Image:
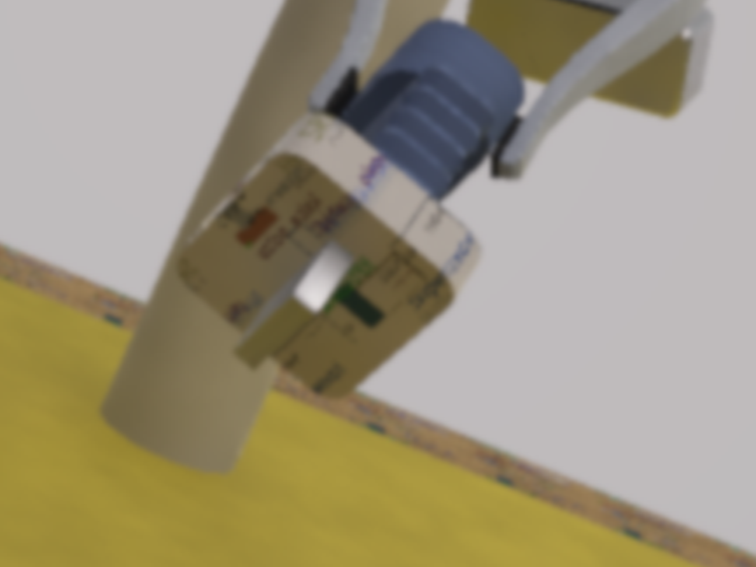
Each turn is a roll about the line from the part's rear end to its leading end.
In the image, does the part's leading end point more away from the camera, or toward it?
Toward
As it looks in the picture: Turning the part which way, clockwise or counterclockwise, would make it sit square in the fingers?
Counterclockwise
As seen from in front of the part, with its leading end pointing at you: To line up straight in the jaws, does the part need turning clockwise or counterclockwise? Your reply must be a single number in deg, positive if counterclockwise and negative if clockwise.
31.1
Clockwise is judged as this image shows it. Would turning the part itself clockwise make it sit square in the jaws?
No
